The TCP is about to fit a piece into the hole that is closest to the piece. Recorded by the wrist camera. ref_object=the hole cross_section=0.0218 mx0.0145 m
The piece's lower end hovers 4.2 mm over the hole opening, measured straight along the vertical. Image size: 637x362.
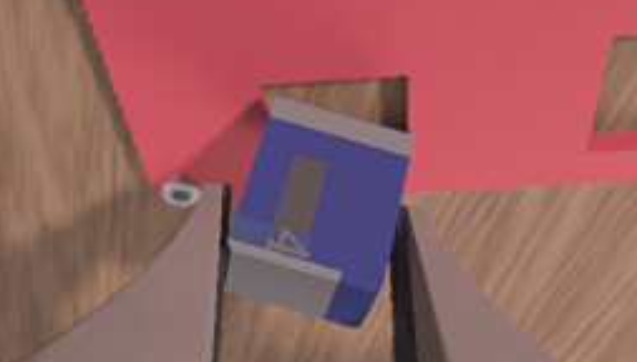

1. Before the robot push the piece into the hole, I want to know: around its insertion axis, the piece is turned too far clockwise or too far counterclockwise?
Too far clockwise
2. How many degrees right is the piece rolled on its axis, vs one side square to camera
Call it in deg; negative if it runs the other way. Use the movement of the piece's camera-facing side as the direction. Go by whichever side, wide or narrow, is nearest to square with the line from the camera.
1.6
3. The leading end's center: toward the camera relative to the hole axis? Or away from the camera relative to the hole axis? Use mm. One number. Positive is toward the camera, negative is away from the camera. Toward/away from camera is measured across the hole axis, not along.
-1
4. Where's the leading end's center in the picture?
(337, 138)
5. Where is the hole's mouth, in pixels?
(336, 115)
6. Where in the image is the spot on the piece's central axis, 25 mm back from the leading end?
(298, 281)
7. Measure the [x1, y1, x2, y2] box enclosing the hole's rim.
[258, 75, 409, 151]
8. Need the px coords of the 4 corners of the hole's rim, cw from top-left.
(258, 85), (409, 75), (409, 143), (271, 151)
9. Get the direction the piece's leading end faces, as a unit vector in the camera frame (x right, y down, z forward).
[0.24, -0.80, 0.54]
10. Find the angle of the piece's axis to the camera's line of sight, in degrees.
51.7 deg
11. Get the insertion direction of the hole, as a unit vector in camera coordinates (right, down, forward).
[0.01, -0.79, 0.61]
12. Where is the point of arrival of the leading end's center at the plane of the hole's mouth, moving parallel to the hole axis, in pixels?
(337, 117)
